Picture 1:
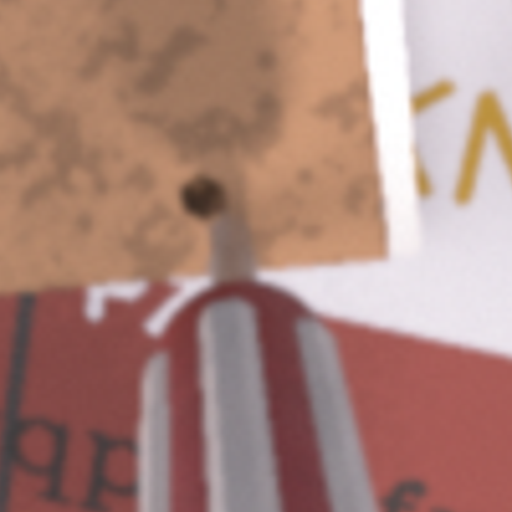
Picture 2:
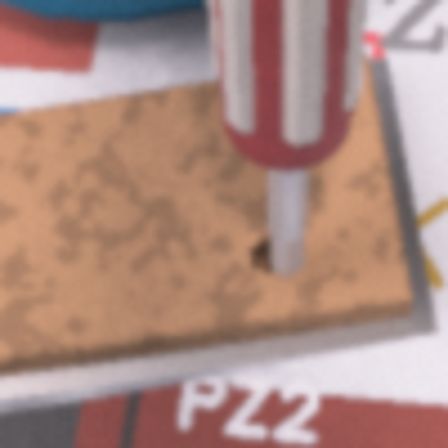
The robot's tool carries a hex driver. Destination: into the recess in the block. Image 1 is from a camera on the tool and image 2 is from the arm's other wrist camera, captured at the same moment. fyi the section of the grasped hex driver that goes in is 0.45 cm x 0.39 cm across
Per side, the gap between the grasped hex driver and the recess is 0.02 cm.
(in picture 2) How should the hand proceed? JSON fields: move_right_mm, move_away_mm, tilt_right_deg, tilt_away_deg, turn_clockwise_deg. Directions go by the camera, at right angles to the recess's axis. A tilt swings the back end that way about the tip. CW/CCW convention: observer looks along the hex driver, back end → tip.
{"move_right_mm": -2.3, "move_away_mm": 2.8, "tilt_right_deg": -6, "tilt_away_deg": -7, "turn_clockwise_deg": -1}
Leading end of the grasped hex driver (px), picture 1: [229, 234]
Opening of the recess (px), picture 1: [202, 197]
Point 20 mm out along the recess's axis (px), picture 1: [187, 287]
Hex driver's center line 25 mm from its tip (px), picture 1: [238, 318]
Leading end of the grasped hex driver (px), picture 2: [287, 262]
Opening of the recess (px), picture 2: [267, 255]
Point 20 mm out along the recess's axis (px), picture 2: [252, 203]
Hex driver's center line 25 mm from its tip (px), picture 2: [287, 166]
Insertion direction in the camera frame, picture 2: [0.08, 0.50, 0.87]
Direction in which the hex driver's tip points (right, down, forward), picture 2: [0.00, 0.61, 0.79]
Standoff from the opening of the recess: 3.7 mm
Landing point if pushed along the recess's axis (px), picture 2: [289, 271]
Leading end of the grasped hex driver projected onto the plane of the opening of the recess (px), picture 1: [231, 219]
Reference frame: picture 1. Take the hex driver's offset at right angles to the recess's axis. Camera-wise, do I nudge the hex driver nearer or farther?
nearer
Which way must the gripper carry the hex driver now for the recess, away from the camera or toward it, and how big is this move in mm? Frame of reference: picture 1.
Toward the camera, 1.8 mm.
